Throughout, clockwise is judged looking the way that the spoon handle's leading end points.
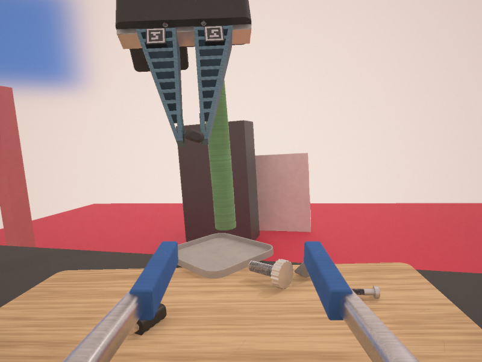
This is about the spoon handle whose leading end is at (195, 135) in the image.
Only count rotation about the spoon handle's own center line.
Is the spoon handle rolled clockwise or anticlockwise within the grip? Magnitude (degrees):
23° anticlockwise
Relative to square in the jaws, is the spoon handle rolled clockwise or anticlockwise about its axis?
Anticlockwise
